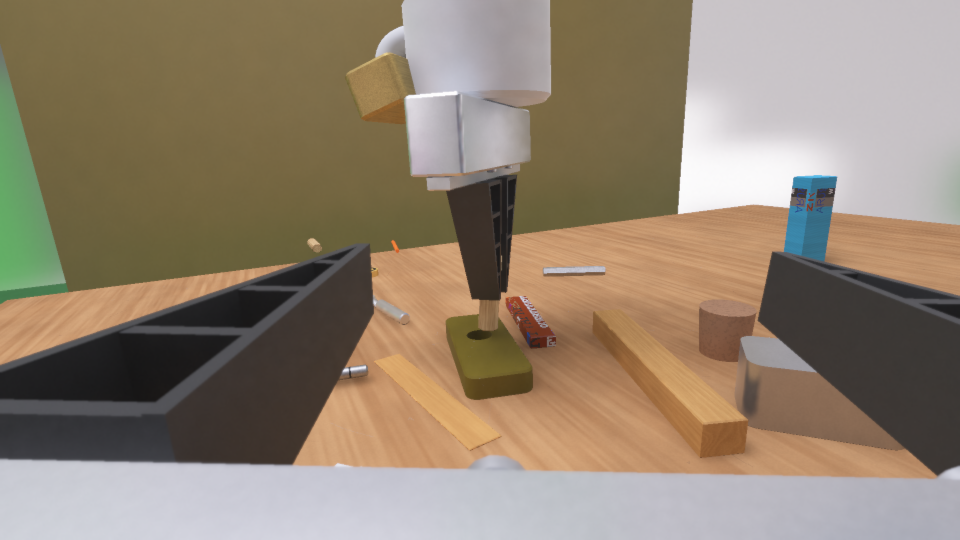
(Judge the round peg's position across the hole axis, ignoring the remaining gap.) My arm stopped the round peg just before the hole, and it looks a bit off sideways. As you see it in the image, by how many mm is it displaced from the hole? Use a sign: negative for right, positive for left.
-5 mm
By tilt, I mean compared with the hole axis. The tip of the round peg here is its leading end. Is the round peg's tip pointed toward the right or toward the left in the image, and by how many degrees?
Toward the left, 5°
